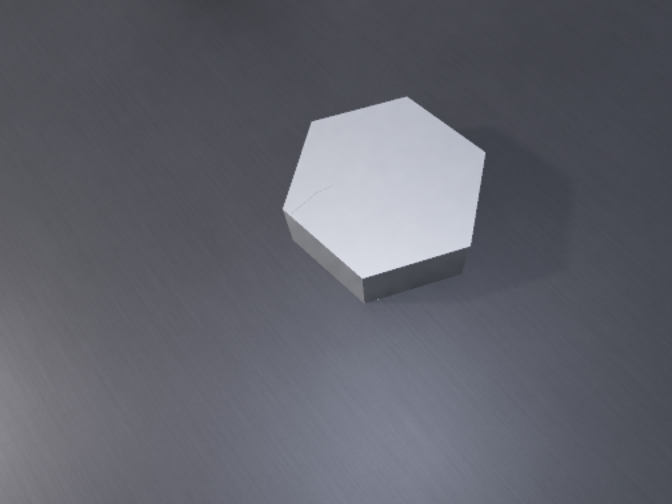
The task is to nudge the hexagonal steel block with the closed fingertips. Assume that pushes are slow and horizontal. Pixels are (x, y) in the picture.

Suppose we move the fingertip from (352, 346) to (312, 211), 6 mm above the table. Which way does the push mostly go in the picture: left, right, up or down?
up

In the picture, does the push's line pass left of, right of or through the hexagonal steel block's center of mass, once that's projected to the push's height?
Left of it

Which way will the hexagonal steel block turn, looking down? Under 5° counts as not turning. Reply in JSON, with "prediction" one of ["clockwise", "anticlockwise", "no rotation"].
{"prediction": "clockwise"}
